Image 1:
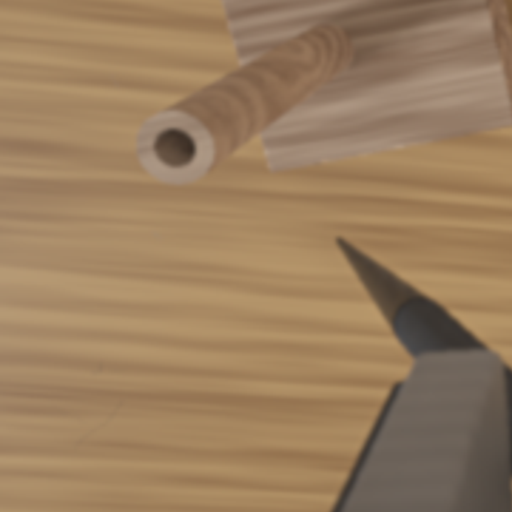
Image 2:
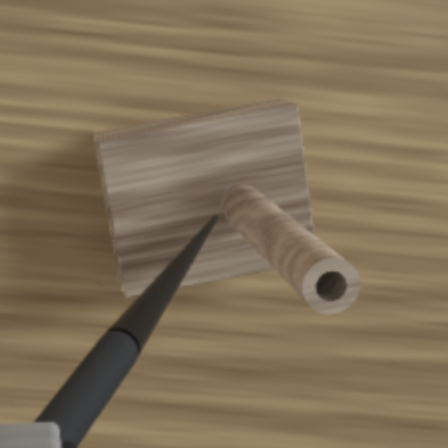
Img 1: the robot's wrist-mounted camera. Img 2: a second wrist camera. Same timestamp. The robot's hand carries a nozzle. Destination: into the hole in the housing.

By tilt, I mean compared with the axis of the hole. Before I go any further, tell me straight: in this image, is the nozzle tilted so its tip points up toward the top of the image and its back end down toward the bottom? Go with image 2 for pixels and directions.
Yes

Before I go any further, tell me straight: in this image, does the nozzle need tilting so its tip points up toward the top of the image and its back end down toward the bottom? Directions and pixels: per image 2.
No

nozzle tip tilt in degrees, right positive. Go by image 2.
26

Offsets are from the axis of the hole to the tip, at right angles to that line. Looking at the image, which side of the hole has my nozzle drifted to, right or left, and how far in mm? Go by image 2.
Left, 23.8 mm

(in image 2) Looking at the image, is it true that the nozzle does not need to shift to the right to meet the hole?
No

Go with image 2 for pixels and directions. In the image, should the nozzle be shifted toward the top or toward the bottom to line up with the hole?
Toward the bottom

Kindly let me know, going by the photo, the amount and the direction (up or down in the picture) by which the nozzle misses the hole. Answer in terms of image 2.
Up, 14.5 mm

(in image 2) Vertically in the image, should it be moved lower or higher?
Lower
